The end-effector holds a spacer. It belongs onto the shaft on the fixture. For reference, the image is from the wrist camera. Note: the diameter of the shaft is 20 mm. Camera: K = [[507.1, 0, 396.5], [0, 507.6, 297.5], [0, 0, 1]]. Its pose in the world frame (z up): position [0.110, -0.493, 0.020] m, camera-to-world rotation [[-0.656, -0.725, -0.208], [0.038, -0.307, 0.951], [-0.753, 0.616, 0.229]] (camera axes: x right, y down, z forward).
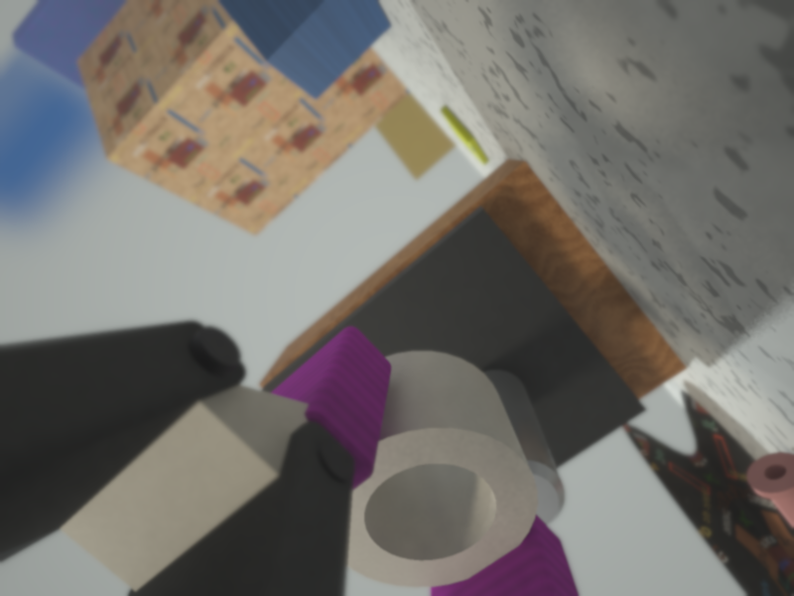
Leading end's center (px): [415, 425]
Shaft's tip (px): [522, 503]
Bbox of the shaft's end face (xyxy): [487, 473, 558, 532]
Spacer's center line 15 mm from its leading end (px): [425, 484]
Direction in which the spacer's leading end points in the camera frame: [-0.07, -0.42, 0.90]
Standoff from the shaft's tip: 12.6 mm
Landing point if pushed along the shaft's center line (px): [417, 395]
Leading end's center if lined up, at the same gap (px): [533, 544]
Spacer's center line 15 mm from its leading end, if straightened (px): [413, 473]

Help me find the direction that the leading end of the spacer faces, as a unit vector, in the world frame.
[0.17, 0.99, 0.00]

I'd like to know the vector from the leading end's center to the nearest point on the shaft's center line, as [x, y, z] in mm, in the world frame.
[-35.7, -1.3, -1.0]

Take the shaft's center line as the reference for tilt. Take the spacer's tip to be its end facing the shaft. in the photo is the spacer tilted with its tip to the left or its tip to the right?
left

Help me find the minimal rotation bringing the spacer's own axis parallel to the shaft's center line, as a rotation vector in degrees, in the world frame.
[0, 0, 12]

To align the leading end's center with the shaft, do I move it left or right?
Right

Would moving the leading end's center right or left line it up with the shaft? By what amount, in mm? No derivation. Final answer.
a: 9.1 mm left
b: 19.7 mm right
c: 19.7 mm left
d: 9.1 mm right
b

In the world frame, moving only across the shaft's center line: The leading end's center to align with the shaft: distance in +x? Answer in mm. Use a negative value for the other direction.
-35.7

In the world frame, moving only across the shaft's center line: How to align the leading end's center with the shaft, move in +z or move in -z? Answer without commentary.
-z

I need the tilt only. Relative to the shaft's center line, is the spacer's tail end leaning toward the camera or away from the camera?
Away

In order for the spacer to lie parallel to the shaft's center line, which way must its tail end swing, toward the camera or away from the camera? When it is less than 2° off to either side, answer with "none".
Toward

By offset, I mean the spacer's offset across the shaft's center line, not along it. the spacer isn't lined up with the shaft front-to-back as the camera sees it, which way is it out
forward, toward the camera
